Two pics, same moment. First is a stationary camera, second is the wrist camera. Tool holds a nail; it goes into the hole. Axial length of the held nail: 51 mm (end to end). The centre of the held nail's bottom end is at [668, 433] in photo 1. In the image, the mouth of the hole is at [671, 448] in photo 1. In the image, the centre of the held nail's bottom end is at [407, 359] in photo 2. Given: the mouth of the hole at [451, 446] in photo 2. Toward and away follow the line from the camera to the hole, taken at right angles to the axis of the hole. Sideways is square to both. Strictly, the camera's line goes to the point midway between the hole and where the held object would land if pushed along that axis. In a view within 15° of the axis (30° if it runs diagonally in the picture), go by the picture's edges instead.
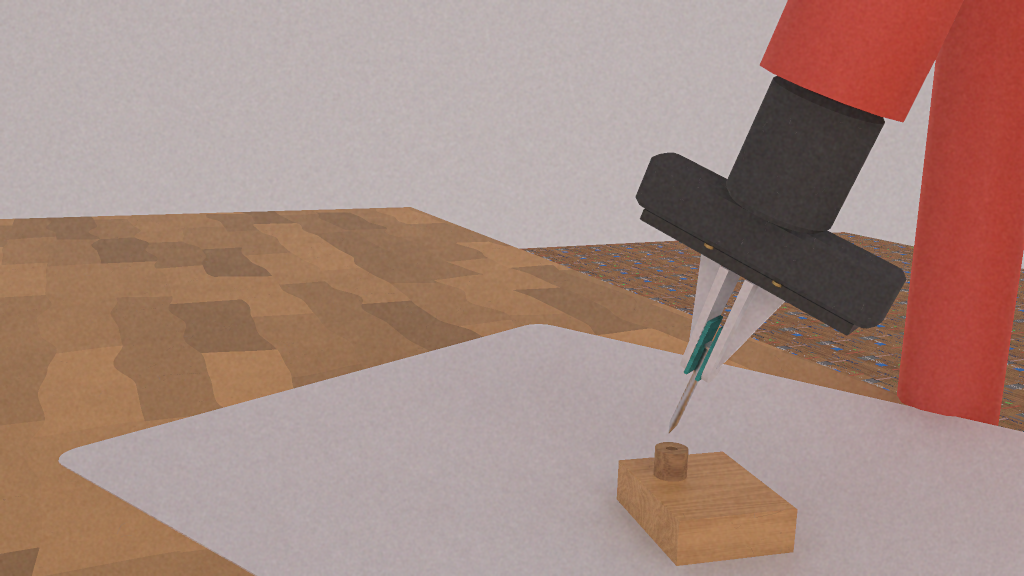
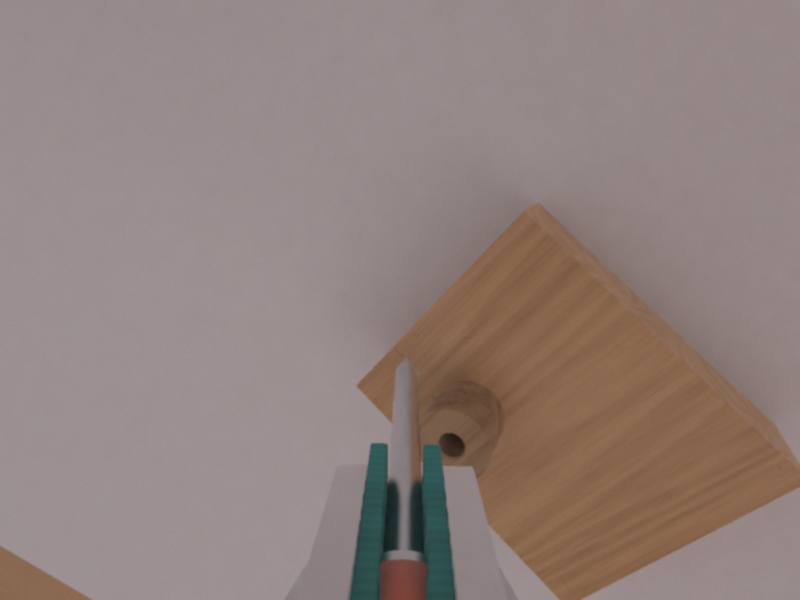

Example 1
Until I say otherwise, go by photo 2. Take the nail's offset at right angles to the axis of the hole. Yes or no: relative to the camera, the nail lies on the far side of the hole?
No
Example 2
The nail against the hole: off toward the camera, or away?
toward the camera
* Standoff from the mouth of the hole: 0.3 mm
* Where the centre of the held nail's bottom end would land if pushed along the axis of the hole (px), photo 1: [668, 433]
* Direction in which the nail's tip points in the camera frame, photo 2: [0.02, -0.30, 0.96]
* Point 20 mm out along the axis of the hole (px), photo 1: [674, 406]
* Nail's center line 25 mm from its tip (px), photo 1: [689, 391]
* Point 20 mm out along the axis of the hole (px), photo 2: [413, 512]
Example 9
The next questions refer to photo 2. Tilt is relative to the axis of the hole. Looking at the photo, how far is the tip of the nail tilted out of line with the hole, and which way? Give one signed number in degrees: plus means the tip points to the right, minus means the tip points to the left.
-19°
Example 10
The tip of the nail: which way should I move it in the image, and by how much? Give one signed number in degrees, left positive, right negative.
-19°
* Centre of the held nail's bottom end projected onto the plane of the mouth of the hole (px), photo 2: [407, 358]
